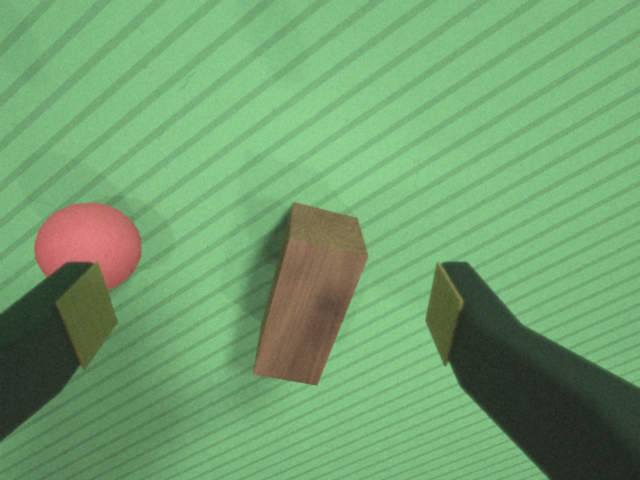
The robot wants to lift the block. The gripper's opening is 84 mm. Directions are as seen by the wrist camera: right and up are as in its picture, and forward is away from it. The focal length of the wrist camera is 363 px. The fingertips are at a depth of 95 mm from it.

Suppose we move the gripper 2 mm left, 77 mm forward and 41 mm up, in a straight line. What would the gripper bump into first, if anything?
The table

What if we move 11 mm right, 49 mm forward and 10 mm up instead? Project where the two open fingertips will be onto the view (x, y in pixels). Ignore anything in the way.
(208, 248) and (420, 248)

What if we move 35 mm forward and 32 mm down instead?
(166, 370) and (401, 368)

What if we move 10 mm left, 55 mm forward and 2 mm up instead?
(161, 269) and (365, 268)

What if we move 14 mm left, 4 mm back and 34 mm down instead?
(45, 432) and (382, 427)
